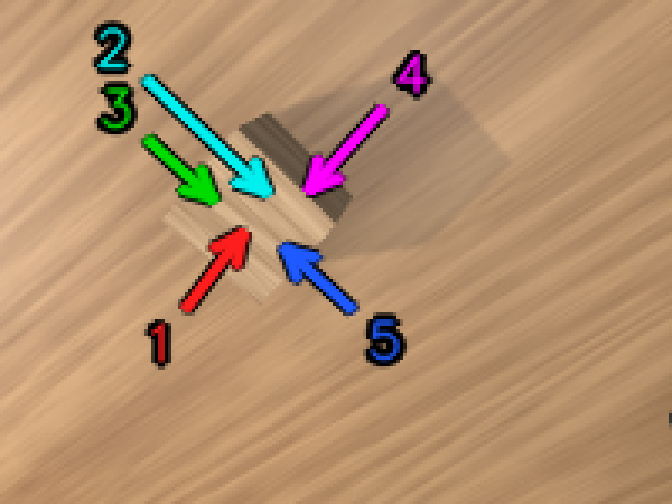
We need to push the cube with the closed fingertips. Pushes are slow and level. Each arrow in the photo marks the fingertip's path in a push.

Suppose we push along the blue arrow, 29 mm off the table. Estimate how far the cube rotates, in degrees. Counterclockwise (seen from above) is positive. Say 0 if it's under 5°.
0
